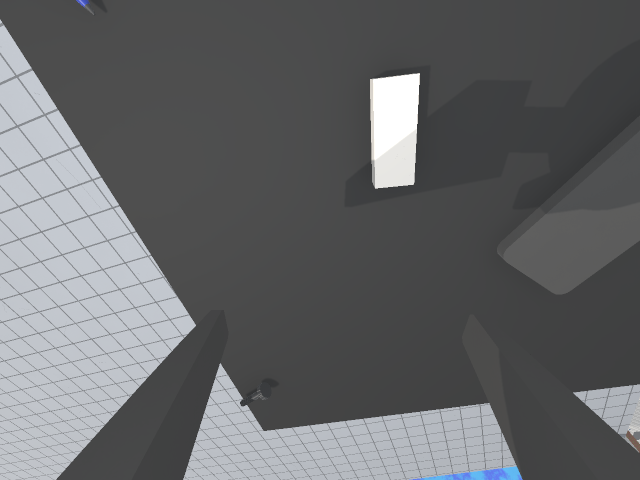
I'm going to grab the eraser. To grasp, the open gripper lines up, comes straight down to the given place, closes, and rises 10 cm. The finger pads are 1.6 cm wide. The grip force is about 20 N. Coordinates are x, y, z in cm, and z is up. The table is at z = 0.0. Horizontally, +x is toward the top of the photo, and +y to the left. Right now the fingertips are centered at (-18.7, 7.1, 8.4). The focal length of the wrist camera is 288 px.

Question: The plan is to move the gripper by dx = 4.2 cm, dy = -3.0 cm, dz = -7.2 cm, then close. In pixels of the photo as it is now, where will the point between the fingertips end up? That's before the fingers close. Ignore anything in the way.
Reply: (395, 171)

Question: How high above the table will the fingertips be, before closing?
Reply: 1.2 cm

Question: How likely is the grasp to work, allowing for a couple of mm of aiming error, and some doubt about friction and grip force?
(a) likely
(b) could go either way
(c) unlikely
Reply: b

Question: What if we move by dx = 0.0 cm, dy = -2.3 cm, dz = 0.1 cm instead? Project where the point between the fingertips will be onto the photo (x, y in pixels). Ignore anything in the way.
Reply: (401, 326)

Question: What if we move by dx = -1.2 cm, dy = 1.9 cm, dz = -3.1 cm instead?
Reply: (305, 295)

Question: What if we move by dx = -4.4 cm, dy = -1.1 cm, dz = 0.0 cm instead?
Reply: (364, 389)

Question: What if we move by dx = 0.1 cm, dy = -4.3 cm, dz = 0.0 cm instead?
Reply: (451, 323)

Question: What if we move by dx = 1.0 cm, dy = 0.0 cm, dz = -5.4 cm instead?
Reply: (340, 236)

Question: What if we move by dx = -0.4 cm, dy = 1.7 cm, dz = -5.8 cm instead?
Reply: (309, 255)

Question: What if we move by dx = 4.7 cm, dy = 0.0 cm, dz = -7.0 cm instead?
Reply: (341, 163)

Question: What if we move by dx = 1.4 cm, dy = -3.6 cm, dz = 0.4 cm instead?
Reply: (445, 305)
